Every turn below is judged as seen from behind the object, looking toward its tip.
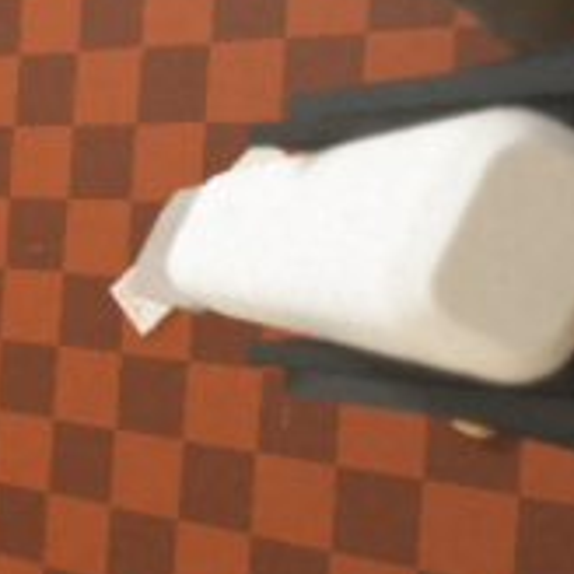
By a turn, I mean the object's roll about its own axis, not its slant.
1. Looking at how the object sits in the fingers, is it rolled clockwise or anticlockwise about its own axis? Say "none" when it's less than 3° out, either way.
Clockwise
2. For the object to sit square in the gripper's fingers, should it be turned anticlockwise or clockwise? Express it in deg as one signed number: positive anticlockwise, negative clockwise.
25.7
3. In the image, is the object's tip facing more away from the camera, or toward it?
Away
